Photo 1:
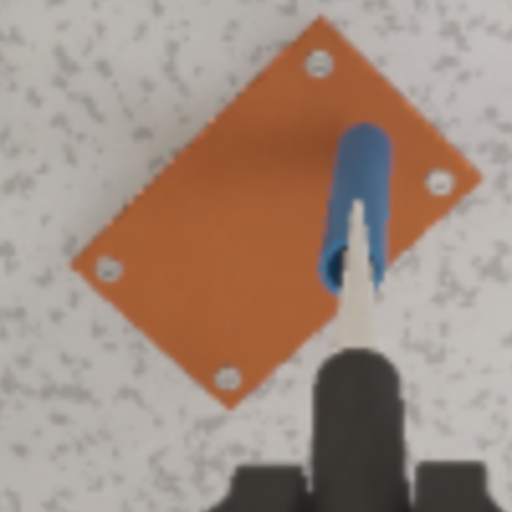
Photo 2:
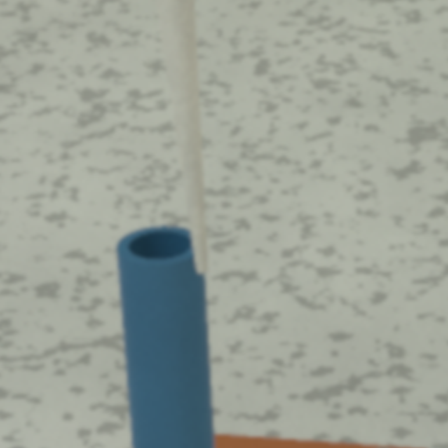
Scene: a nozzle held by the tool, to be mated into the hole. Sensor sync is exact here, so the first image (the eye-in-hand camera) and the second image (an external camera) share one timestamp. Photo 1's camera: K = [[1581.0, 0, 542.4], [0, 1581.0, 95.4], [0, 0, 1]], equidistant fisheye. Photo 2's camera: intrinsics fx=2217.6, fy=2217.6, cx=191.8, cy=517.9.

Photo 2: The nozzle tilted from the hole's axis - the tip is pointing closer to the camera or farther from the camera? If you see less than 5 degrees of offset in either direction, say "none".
none
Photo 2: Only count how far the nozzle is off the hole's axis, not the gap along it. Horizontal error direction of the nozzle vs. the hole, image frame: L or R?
R
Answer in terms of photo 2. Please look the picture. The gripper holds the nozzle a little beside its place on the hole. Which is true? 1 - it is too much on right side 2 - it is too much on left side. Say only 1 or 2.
1
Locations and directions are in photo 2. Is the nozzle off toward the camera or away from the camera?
toward the camera
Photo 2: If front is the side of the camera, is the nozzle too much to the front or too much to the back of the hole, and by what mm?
Too much to the front, 9.0 mm.
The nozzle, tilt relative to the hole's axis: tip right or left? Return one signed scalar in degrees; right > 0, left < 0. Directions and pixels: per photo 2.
2
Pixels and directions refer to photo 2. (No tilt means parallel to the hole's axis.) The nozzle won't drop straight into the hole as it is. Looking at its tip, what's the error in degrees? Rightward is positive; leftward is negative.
+2°
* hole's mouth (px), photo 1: (351, 268)
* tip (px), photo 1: (357, 204)
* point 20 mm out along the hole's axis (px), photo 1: (345, 326)
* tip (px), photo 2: (202, 270)
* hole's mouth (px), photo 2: (159, 245)
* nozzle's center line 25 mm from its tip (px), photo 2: (179, 39)
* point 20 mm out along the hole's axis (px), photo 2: (148, 67)
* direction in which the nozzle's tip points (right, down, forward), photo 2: [0.09, 0.83, 0.55]
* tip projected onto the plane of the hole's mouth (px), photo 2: (203, 281)
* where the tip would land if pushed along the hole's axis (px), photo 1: (358, 201)
